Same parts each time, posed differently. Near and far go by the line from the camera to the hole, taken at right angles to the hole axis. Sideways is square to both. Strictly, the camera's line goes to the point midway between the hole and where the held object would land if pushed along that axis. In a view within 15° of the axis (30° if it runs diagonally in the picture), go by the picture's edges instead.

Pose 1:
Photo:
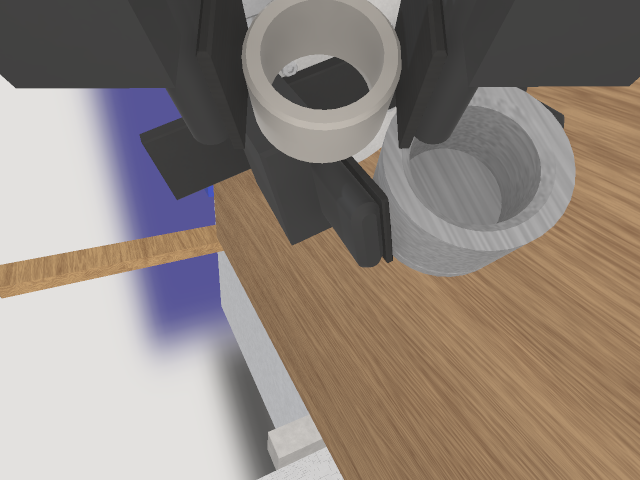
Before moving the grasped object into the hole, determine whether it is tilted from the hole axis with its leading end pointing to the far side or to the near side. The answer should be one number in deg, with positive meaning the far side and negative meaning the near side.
3
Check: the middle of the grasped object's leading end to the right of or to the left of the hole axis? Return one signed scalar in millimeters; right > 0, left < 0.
-33.5
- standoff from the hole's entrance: 8.0 mm

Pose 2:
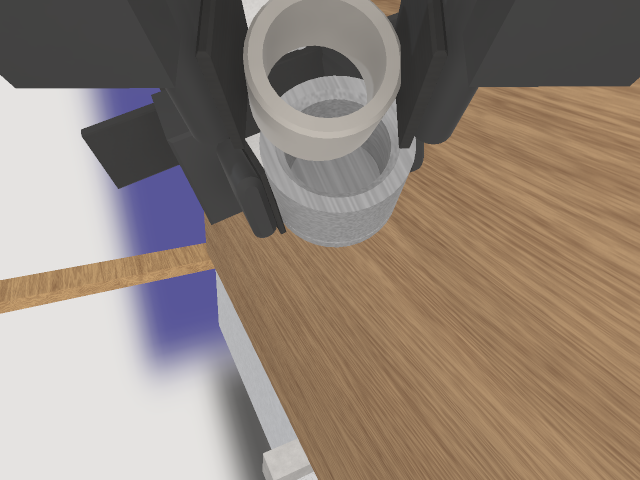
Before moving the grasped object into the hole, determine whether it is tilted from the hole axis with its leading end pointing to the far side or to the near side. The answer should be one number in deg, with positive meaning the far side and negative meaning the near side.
14
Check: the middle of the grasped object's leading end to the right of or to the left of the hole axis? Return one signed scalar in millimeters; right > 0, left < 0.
-4.8
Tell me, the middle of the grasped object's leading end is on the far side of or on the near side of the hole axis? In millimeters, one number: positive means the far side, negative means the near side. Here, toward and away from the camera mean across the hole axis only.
-5.1
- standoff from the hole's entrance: 23.7 mm

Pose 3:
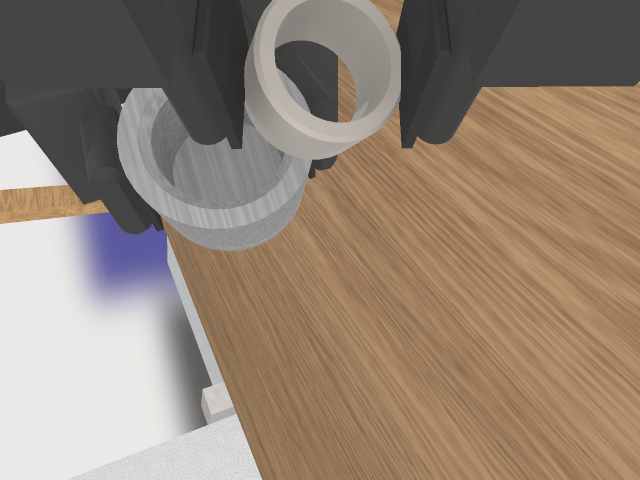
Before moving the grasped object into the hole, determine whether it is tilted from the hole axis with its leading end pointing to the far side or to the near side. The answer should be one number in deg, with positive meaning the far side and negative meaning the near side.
10
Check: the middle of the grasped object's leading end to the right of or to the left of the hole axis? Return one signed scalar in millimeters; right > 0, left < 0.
17.9
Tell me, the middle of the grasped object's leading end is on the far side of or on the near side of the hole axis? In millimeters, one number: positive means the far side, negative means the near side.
4.7
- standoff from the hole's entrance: 8.3 mm

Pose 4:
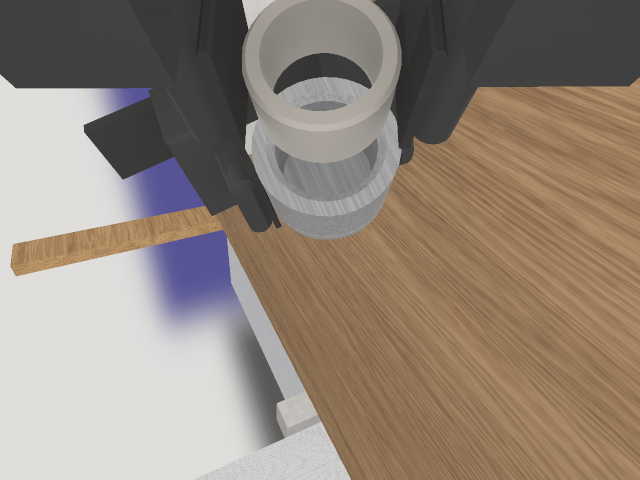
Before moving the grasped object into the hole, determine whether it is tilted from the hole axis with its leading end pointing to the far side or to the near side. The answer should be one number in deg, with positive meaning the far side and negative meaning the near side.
2
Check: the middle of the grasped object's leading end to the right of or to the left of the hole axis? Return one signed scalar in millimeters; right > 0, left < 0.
-0.3
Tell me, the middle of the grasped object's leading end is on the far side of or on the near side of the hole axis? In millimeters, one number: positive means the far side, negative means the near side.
-4.1
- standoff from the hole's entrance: 28.1 mm

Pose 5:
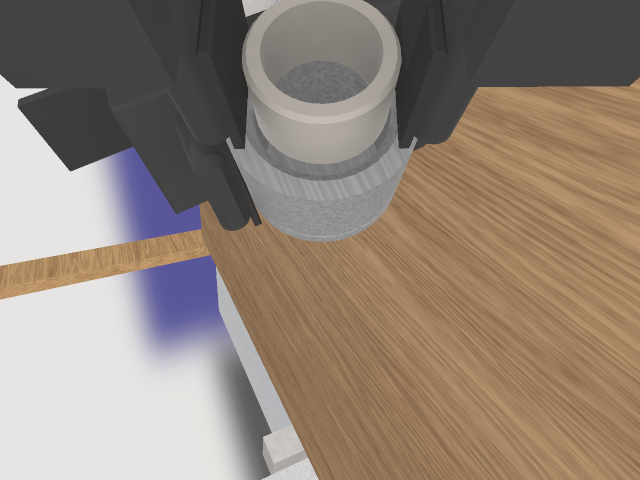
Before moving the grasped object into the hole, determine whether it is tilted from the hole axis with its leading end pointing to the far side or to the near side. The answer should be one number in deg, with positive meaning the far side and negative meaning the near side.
0
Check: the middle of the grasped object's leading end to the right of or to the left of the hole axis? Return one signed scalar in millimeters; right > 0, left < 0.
0.0
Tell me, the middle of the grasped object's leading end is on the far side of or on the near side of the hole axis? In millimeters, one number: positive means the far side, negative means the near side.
0.0
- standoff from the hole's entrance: 1.0 mm

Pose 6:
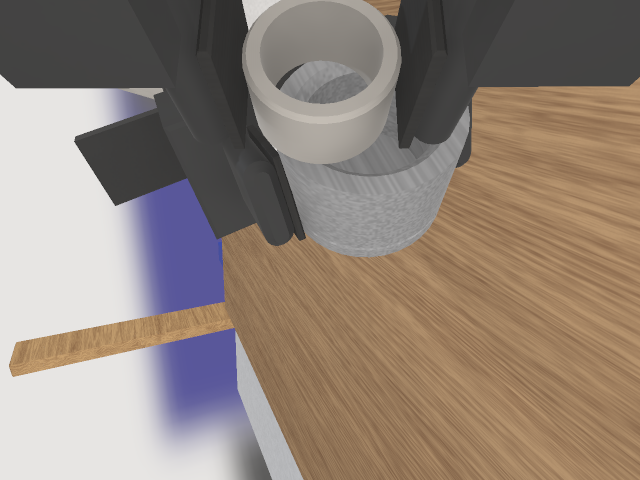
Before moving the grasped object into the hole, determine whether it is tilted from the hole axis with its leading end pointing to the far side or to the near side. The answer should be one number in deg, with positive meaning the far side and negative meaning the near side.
10
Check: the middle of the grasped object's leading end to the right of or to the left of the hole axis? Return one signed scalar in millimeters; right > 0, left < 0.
-9.3
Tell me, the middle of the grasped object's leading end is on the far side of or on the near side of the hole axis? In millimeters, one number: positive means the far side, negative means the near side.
-1.1
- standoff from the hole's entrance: 3.6 mm
